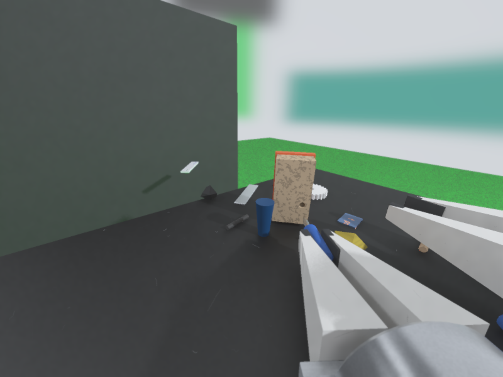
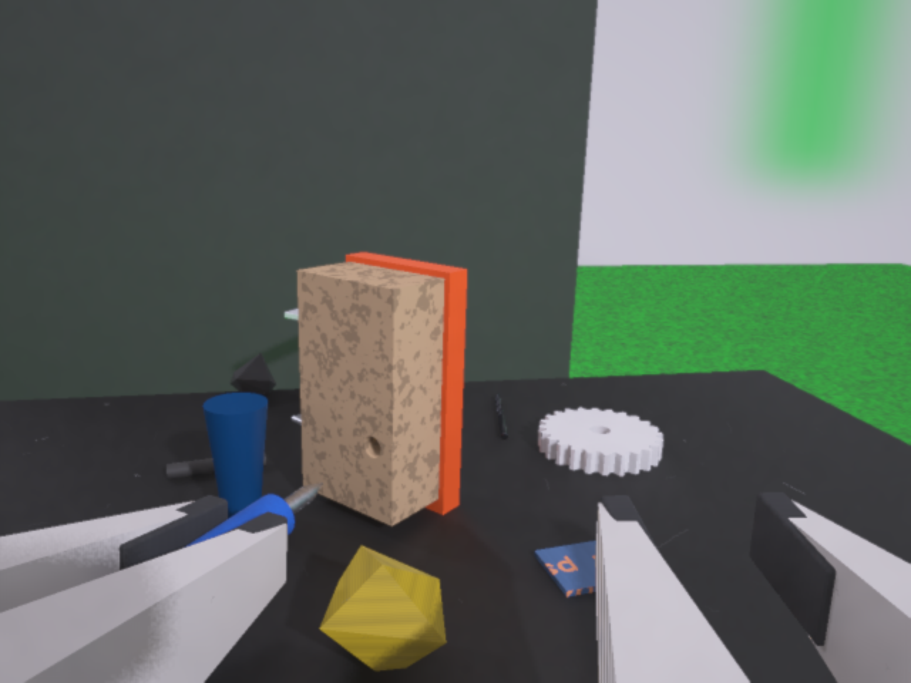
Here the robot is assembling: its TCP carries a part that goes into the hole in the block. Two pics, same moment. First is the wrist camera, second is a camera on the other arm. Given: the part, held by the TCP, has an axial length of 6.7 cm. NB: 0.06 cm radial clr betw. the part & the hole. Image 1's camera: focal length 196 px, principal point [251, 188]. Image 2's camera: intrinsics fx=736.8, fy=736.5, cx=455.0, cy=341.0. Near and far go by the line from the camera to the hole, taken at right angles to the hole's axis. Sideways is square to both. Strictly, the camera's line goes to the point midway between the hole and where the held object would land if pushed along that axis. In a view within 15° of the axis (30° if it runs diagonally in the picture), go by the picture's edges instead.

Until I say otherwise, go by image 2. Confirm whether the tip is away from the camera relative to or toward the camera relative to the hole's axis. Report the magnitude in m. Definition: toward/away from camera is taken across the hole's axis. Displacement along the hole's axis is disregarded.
0.0024 m away

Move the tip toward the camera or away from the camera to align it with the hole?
Toward

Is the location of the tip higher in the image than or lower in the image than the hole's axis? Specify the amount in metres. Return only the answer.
0.0040 m lower

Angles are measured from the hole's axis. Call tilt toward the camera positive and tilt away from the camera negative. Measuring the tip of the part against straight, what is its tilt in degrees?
-9°

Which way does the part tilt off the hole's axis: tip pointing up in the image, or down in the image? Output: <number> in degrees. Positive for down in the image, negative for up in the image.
-7

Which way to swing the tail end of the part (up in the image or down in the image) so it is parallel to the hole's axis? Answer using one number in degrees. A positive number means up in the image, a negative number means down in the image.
7
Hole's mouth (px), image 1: [302, 205]
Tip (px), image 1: [303, 218]
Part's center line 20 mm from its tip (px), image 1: [308, 228]
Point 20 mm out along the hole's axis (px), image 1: [303, 213]
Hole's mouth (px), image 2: [372, 447]
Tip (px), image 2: [322, 483]
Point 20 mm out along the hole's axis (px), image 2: [329, 466]
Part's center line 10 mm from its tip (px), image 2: [303, 496]
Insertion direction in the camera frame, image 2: [0.61, -0.20, 0.77]
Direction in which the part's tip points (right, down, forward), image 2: [0.43, -0.24, 0.87]
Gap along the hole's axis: 0.0236 m
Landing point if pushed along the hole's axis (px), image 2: [372, 459]
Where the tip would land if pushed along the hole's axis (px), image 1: [302, 208]

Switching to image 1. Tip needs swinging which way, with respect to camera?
Away from the camera.
